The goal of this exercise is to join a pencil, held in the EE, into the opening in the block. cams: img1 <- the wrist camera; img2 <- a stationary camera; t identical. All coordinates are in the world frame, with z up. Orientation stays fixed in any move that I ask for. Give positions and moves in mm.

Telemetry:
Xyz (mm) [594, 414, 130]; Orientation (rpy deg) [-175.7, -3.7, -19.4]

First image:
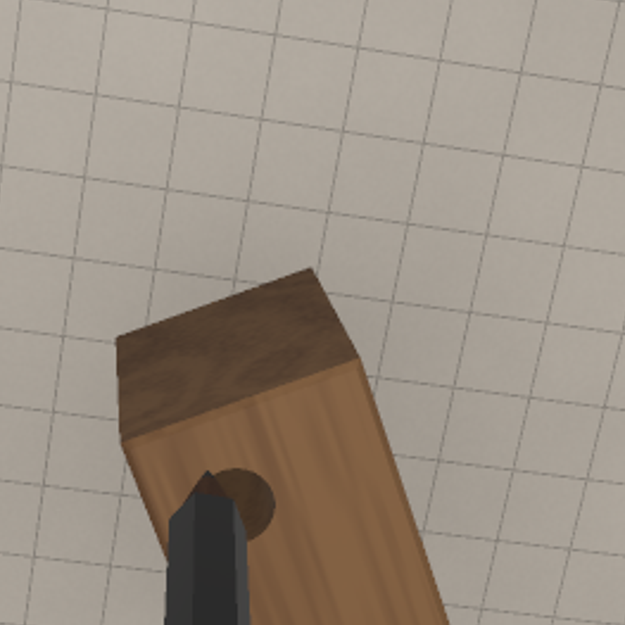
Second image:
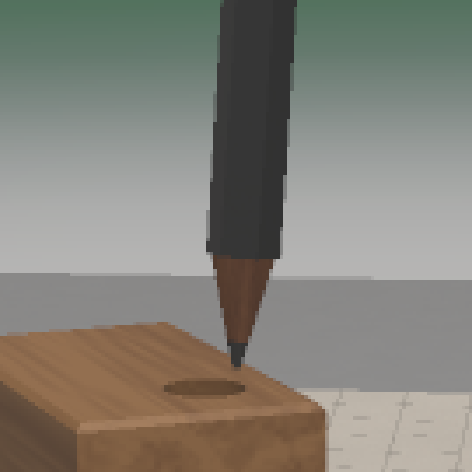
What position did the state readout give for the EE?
[594, 414, 130]

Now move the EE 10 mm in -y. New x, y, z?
[594, 404, 130]
